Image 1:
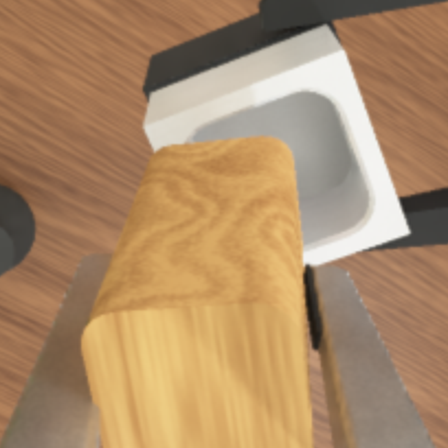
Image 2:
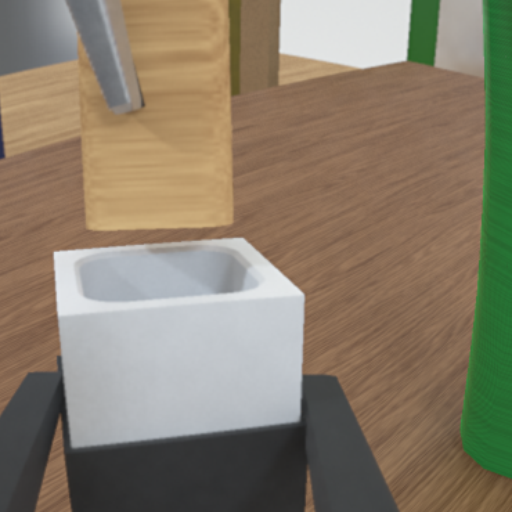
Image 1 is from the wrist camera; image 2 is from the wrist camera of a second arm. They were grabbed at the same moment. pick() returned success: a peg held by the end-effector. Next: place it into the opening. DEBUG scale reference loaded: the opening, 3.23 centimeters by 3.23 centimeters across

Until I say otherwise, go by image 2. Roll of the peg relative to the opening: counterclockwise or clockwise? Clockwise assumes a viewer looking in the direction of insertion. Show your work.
Across its leading end, its midline runs from x=94, y=221 to x=233, y=216
Matched to the opening, that would run from x=93, y=223 to x=231, y=214
So it's rolled about 14° clockwise
Answer: clockwise
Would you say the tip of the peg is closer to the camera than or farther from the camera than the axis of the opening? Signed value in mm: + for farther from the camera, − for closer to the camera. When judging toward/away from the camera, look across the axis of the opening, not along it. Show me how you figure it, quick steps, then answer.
Image 2: leading end at x=163, y=218, opening at x=164, y=270
Image 1: leading end at x=225, y=207, opening at x=278, y=180
Let g be the gap along the axis, d the offset away from image 2's camera, and s the offset to the right in image 2
s ≈ 0.1 mm
In image 2 it looks 10.6 mm out along the axis: 0.96 g + 0.28 d = 10.6
In image 1 it looks -11.2 mm across the axis (right is positive): -1.0 d - 0.01 s = -11.2
Solving: g = 7.8 mm, d = 11.2 mm
Answer: +11.2
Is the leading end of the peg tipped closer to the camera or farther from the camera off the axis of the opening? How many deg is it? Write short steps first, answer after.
If it were straight, the peg would be seen about 78° from end-on
It's seen about 83° from end-on
Its back end leans 83 - 78 = 5° farther from the camera, so its leading end points closer to the camera
Answer: closer, 5°
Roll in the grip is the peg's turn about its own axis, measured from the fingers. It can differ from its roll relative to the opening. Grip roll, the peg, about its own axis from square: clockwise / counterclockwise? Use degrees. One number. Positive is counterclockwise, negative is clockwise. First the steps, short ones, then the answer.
Across its leading end, its midline runs from x=94, y=221 to x=233, y=216
Square in the fingers, that would run from x=98, y=219 to x=231, y=218
So it's rolled about 12° counterclockwise
Answer: +12
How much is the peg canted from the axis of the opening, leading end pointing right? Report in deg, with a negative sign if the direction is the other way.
+1
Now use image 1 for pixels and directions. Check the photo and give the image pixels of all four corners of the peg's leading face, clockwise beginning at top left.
x=142, y=147, x=290, y=133, x=305, y=265, x=165, y=275
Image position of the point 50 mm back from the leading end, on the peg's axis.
x=204, y=359
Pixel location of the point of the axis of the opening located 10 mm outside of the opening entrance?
x=282, y=200
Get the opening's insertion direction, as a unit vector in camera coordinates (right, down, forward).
[0.04, -0.33, 0.94]
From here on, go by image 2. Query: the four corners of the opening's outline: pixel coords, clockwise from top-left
x=76, y=255, x=226, y=244, x=269, y=288, x=85, y=304
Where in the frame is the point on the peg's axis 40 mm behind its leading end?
x=156, y=22
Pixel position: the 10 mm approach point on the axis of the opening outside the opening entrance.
x=163, y=219
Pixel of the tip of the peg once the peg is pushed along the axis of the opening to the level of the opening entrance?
x=164, y=254
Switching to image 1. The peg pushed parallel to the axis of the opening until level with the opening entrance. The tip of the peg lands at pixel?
x=224, y=192
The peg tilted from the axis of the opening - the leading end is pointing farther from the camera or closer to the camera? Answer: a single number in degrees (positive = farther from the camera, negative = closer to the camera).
-1
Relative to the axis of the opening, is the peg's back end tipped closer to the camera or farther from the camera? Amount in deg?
farther, 1°
